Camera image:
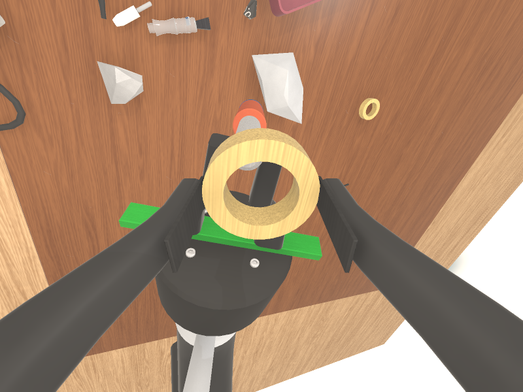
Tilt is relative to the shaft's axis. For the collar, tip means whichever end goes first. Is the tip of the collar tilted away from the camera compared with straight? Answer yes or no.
no
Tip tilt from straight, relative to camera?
5° toward the camera.
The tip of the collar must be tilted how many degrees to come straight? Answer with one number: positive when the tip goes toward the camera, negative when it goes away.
-5°
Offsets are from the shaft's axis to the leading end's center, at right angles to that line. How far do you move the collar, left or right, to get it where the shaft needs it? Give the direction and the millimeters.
4.8 mm left
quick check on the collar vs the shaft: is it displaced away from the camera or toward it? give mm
away from the camera, 8.1 mm
